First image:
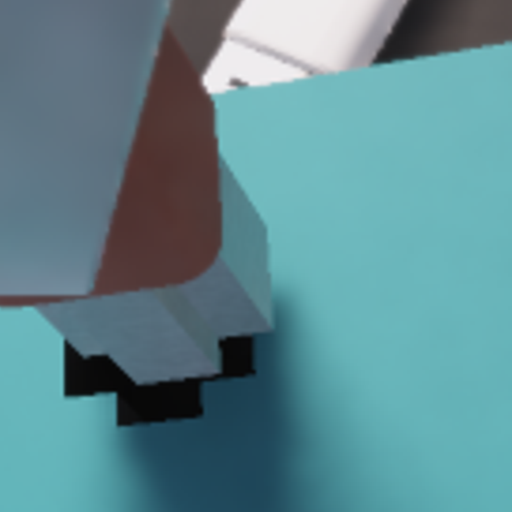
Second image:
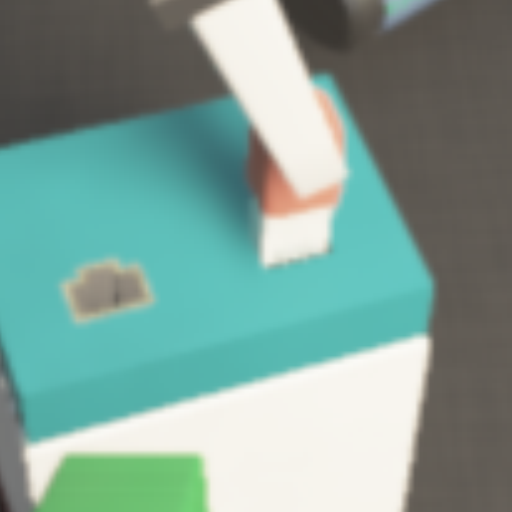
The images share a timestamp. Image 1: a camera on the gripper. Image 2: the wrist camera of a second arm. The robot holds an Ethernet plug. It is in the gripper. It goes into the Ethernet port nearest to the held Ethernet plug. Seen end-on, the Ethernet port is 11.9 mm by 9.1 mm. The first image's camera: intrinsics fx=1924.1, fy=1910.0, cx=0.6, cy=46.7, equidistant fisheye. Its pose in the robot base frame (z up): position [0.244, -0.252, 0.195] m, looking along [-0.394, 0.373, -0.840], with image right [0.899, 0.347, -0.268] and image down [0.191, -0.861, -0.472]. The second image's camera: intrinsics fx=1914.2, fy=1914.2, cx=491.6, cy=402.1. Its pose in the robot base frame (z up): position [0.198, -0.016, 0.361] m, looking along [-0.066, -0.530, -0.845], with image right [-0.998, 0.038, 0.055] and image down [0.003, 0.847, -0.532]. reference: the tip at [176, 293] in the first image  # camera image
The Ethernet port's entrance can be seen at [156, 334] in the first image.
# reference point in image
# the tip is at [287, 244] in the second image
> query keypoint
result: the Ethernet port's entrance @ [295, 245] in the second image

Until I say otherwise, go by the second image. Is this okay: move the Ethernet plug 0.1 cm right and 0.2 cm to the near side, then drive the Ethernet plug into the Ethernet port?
No. That move goes the wrong way. Shift the Ethernet plug 0.1 cm right and 0.2 cm to the far side. Then push it straight in.
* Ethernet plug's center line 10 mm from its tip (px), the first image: [125, 231]
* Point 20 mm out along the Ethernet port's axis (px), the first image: [52, 206]
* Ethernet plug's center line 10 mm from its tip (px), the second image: [290, 208]
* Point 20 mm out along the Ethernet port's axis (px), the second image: [299, 171]
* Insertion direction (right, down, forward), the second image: [-0.12, 0.55, 0.82]
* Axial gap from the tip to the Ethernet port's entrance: 0.3 cm
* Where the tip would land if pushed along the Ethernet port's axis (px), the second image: [287, 253]
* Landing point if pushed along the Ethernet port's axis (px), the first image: [187, 308]
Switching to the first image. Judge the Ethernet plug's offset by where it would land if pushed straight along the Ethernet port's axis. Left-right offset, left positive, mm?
-2 mm
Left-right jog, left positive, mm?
2 mm
